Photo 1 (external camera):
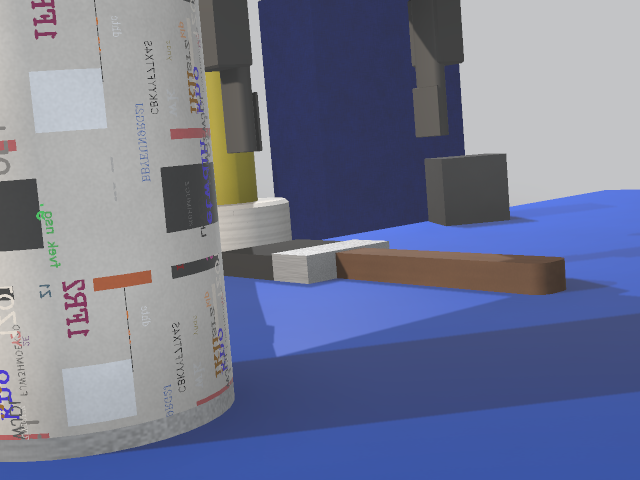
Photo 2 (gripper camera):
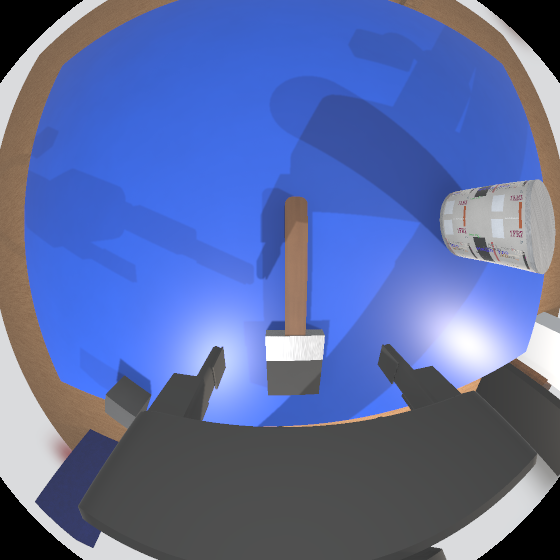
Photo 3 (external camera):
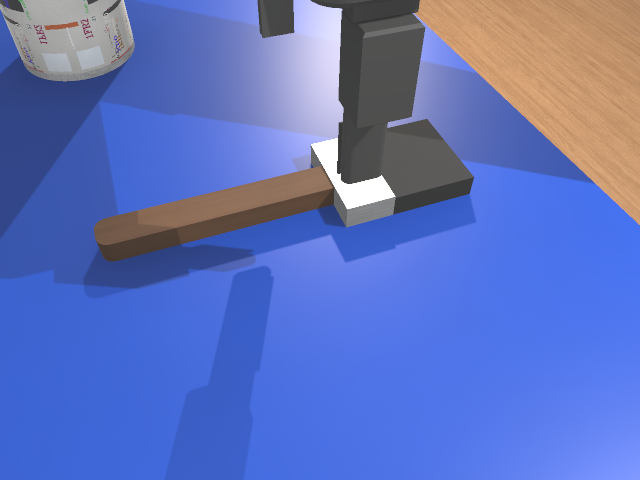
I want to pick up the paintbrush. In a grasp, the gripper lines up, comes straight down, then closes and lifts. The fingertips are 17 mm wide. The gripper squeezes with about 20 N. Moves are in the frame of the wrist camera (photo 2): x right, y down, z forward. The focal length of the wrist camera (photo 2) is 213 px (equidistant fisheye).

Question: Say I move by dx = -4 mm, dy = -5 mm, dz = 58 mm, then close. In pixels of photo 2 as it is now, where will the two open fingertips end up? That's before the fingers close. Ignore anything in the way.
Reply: (235, 329) and (349, 329)

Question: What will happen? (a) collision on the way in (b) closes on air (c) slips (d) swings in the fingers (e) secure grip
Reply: e

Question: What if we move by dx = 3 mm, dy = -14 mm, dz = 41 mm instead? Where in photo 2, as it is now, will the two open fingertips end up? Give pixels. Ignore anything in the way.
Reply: (239, 324) and (363, 323)

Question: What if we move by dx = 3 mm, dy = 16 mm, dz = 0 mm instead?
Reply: (230, 378) and (380, 373)

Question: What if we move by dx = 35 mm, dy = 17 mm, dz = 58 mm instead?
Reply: (277, 353) and (383, 348)

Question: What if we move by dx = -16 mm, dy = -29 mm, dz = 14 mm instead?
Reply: (207, 310) and (355, 312)

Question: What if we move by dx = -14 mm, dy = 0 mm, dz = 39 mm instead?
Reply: (220, 340) and (345, 341)

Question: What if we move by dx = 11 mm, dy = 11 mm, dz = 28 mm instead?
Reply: (247, 358) and (375, 355)

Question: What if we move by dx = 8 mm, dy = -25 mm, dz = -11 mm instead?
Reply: (230, 324) and (399, 322)

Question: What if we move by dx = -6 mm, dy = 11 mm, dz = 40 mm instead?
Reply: (229, 352) and (352, 352)
